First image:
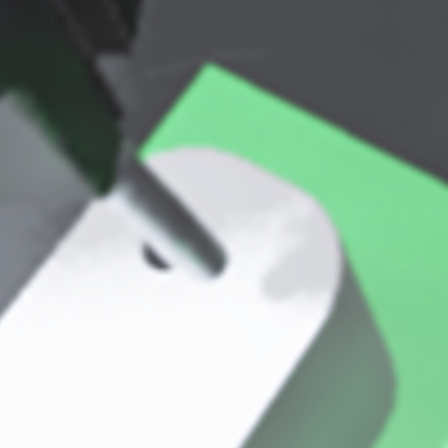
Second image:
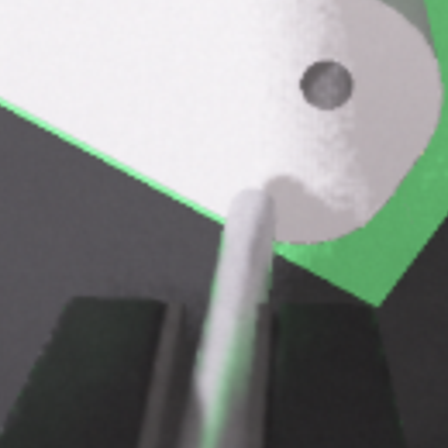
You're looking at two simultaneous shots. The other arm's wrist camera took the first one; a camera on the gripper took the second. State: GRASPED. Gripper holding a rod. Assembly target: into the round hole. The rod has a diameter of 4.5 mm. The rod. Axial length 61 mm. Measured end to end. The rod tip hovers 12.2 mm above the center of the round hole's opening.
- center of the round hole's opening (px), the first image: (166, 249)
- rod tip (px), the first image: (207, 262)
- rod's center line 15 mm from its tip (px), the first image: (143, 198)
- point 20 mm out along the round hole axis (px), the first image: (109, 165)
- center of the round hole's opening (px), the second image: (326, 85)
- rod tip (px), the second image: (252, 211)
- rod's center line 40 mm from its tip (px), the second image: (218, 426)
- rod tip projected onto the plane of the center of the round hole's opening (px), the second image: (259, 156)
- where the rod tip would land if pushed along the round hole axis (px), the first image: (236, 308)
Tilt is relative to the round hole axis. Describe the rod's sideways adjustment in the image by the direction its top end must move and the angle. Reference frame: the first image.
Right, 7°
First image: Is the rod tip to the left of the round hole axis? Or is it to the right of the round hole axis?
right
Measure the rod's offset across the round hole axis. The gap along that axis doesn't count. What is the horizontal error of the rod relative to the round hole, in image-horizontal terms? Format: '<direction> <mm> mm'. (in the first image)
right 7.9 mm
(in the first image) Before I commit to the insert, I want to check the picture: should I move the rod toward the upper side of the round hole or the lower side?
Move it toward the upper side in the picture.
